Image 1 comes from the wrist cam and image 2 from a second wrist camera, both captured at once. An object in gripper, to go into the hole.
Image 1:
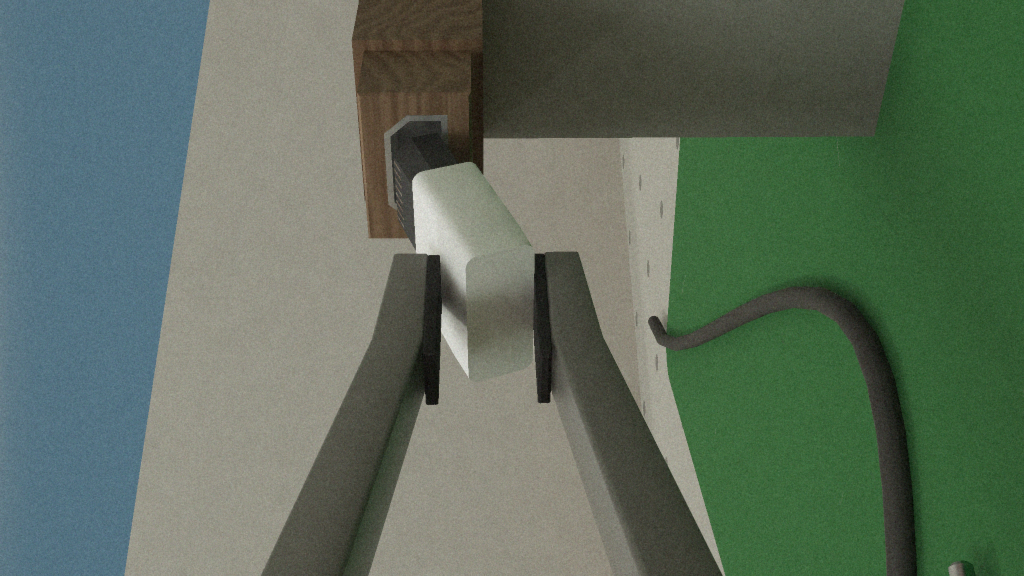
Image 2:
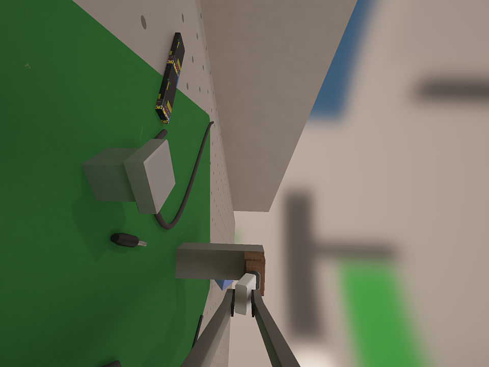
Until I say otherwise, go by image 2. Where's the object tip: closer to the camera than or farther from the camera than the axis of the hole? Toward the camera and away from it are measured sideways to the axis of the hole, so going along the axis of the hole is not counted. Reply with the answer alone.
closer
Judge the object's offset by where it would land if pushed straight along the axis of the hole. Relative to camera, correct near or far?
Far
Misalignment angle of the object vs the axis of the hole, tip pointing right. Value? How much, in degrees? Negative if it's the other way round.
20.4
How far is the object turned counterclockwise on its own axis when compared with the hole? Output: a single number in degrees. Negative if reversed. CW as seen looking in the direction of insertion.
0.3
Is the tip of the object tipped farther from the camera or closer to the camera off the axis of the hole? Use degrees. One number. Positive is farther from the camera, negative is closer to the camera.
2.8
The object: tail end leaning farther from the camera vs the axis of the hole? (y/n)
no
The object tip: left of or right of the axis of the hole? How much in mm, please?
0 mm
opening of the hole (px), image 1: [417, 169]
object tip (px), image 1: [417, 182]
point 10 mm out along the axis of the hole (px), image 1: [415, 202]
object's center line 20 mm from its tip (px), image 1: [456, 246]
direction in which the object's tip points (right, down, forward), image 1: [-0.37, -0.57, 0.73]
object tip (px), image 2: [255, 280]
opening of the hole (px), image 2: [255, 281]
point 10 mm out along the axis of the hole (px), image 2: [255, 286]
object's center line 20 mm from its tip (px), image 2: [248, 289]
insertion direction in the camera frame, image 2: [0.01, 0.02, 1.00]
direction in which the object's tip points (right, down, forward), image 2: [0.36, 0.03, 0.93]
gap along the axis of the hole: 1 mm
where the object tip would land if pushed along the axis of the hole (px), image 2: [255, 279]
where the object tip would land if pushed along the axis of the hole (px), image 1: [417, 178]
